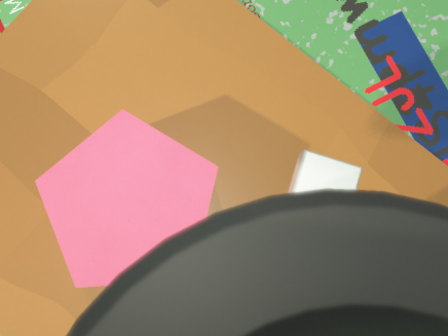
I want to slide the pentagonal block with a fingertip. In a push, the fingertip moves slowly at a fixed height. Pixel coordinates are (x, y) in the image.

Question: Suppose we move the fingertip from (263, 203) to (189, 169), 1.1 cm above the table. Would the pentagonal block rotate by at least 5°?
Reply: Yes.
